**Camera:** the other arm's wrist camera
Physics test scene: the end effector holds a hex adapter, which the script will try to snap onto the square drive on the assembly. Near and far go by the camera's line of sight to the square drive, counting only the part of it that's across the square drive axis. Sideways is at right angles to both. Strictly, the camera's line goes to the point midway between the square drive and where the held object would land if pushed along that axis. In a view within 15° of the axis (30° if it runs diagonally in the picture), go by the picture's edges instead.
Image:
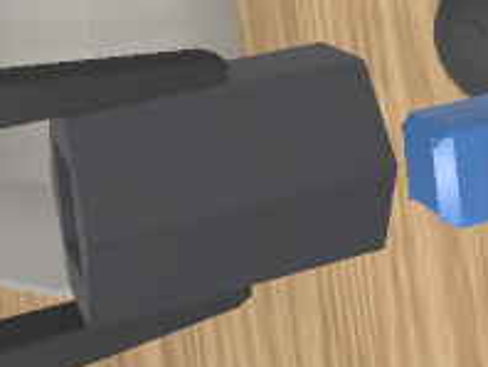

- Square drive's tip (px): (420, 171)
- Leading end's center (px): (354, 140)
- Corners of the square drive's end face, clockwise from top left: (398, 123), (434, 141), (443, 223), (407, 200)
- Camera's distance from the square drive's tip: 11.4 cm
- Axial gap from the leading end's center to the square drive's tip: 5.9 mm
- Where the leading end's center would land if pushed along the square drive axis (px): (409, 127)
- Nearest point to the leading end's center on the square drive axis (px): (365, 185)
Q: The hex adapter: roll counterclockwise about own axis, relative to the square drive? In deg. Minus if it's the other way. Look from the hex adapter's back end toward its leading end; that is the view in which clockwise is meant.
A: 0
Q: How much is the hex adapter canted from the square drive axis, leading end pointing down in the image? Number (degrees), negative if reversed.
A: 0
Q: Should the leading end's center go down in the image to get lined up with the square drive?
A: Yes
